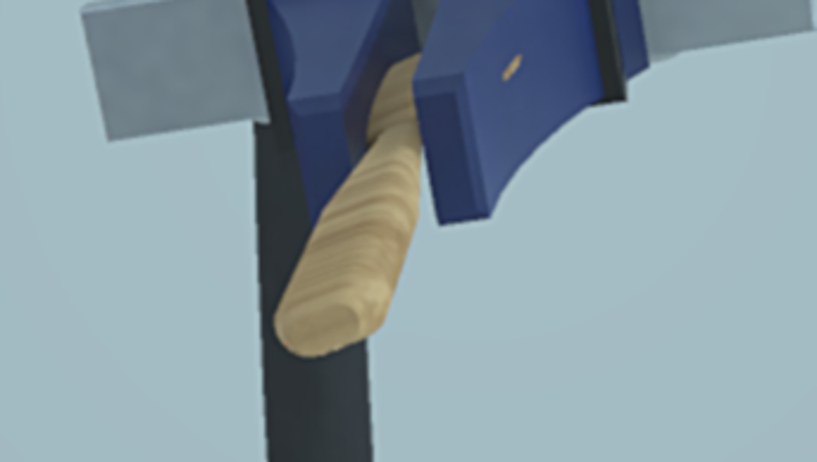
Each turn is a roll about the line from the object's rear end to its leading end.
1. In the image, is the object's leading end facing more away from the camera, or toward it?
toward
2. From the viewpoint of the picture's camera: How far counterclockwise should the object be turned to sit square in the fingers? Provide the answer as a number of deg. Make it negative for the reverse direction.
-13
